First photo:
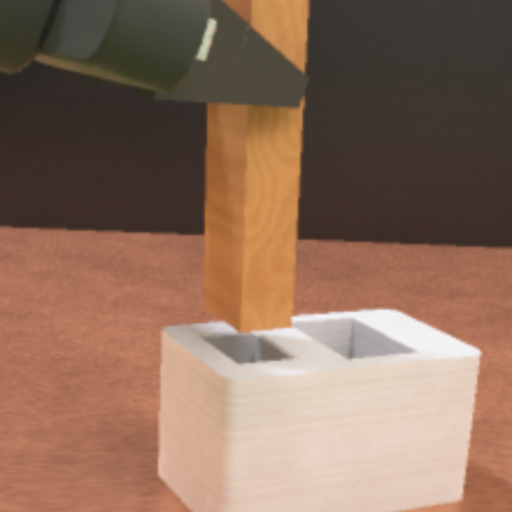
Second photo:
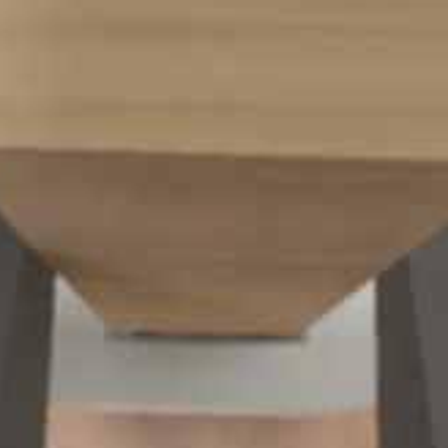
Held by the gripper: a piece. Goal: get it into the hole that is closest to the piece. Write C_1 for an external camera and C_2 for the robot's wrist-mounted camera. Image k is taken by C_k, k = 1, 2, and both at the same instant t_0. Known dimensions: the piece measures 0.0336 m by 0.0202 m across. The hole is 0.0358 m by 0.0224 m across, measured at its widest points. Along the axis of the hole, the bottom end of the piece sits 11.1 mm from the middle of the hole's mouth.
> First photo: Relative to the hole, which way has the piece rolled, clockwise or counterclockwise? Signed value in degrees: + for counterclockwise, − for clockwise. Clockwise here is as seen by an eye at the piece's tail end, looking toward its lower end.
0
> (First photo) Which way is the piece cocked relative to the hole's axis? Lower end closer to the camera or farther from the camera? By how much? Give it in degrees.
Farther, 2 degrees
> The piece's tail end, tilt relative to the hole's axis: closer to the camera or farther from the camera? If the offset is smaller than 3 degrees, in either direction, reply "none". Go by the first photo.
none
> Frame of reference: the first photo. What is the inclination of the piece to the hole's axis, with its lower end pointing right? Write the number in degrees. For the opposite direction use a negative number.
1
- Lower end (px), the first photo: [246, 317]
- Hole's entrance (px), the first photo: [246, 346]
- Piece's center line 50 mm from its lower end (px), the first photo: [251, 180]
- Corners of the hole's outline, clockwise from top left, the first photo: [200, 335], [253, 330], [295, 357], [239, 363]
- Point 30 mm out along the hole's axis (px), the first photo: [250, 266]
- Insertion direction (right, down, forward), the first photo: [-0.06, 0.94, 0.33]
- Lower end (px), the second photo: [206, 275]
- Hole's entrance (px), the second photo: [208, 281]
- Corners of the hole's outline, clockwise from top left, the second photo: [116, 220], [303, 225], [302, 342], [110, 338]
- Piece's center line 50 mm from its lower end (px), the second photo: [212, 228]
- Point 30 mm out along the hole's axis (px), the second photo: [207, 253]
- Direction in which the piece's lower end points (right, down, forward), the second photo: [-0.04, 0.20, 0.98]
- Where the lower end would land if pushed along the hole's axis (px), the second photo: [207, 284]
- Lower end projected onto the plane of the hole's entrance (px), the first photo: [244, 346]
